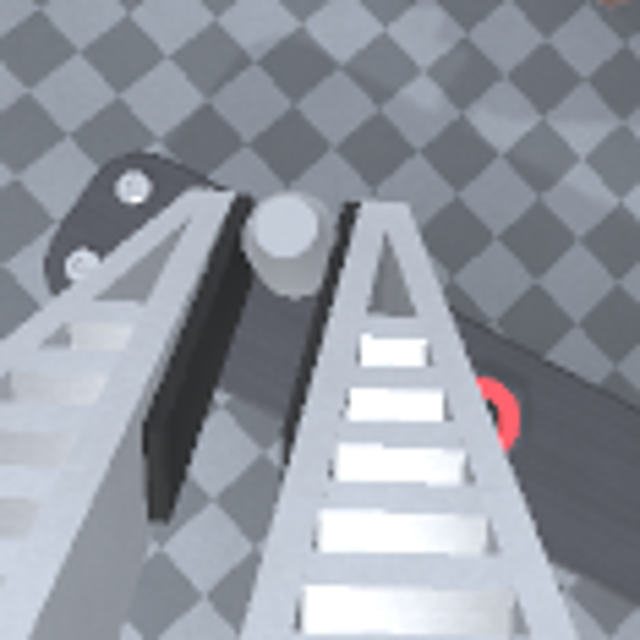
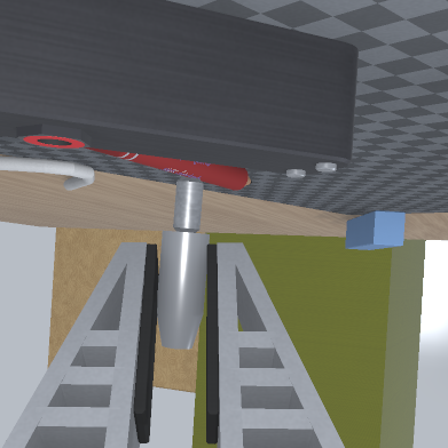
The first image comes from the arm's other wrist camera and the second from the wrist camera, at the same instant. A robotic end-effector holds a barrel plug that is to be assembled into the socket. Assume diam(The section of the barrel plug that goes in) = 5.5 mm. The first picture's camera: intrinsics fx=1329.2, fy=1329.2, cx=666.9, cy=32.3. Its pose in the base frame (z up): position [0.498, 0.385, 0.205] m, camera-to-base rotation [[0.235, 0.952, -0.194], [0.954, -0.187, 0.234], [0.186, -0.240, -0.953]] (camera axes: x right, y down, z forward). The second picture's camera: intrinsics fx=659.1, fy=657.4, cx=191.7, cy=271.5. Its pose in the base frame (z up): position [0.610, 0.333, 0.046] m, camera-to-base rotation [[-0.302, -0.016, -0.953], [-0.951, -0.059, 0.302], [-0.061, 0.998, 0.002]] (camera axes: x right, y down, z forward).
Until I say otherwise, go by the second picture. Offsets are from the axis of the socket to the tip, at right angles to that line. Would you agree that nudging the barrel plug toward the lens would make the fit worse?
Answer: No
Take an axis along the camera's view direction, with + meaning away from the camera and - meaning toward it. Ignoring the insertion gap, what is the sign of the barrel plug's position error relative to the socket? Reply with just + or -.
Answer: +
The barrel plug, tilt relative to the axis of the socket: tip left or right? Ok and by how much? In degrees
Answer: right, 1 deg
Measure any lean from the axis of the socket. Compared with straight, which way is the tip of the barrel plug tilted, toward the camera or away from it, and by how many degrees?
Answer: Toward the camera, 3°
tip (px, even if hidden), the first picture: (302, 267)
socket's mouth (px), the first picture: (477, 421)
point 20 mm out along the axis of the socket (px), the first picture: (486, 427)
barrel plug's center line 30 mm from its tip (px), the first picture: (288, 233)
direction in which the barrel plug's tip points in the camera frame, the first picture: [-0.21, 0.29, 0.94]
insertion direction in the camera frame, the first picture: [-0.19, 0.24, 0.95]
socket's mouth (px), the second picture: (54, 142)
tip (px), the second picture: (190, 178)
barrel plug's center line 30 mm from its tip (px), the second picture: (178, 324)
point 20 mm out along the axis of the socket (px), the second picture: (47, 254)
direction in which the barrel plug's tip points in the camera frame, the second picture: [0.08, -1.00, -0.05]
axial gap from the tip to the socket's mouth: 2.5 mm
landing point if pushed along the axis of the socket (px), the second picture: (191, 166)
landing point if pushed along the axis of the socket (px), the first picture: (303, 268)
